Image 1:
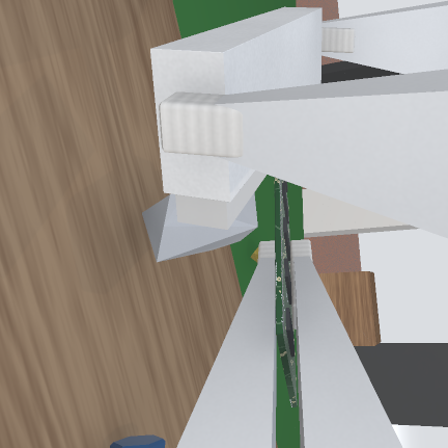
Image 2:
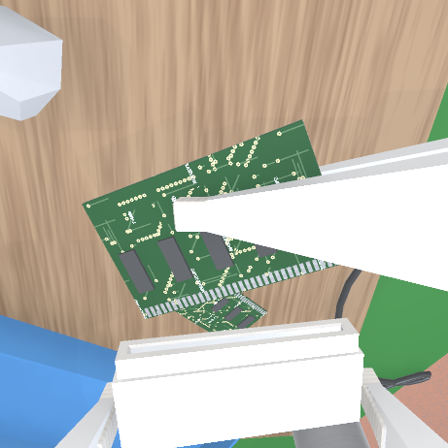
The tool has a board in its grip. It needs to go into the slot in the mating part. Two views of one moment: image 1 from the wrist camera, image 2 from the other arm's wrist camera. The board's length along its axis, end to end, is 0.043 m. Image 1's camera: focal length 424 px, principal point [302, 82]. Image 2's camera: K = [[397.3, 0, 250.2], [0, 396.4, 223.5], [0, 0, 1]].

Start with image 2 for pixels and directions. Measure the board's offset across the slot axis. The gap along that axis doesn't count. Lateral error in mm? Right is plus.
1.1 mm
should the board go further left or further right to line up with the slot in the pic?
further left
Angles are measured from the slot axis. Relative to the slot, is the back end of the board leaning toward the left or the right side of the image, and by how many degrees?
Toward the left side, 20 degrees
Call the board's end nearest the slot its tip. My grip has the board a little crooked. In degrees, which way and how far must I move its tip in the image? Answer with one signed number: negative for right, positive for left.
20°
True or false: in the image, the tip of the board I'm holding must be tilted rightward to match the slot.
False
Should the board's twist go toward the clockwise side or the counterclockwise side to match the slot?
counterclockwise
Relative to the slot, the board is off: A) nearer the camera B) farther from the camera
A
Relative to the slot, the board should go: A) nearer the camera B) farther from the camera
B
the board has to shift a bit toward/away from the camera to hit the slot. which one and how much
away, 2.8 mm
